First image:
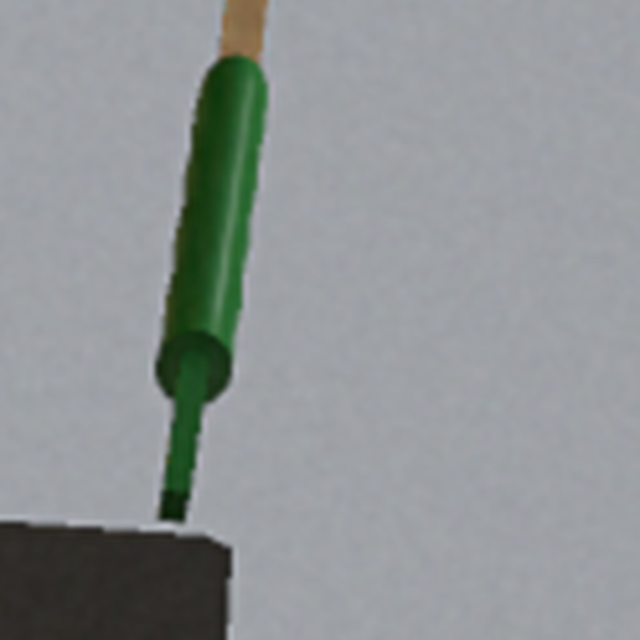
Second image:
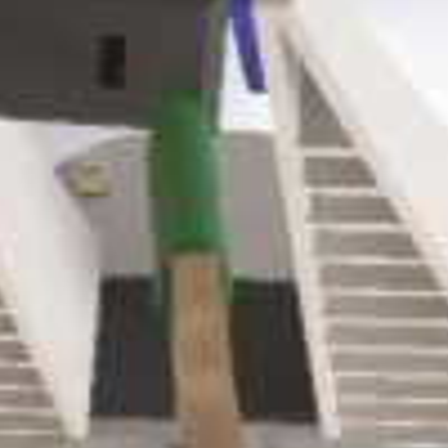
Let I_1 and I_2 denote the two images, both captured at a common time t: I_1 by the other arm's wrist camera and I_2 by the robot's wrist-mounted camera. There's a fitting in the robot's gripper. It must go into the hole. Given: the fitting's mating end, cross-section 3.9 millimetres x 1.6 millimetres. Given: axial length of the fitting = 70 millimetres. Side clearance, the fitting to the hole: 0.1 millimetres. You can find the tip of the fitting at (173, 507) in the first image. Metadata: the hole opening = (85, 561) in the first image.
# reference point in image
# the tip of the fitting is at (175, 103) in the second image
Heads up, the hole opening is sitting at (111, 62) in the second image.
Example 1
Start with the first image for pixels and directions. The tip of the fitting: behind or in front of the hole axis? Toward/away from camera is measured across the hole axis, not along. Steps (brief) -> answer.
The first image: tip at (173, 507), hole at (85, 561)
The second image: tip at (175, 103), hole at (111, 62)
Let g be the gap along the axis, d the offset away from the first image's camera, and s the offset to the right in the first image
s ≈ 4.8 mm
In the first image it looks 3.6 mm out along the axis: 0.88 g - 0.47 d + 0.01 s = 3.6
In the second image it looks 2.2 mm out along the axis: 0.36 g - 0.93 d - 0.1 s = 2.2
Solving: g = 3.1 mm, d = -1.7 mm
So: in front
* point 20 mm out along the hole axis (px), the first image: (111, 273)
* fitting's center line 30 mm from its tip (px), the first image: (233, 94)
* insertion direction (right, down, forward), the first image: [-0.12, 0.84, -0.53]
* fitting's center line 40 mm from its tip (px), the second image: (203, 392)
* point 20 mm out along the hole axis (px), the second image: (94, 175)
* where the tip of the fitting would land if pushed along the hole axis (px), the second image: (176, 86)
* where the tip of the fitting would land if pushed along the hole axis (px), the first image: (170, 554)
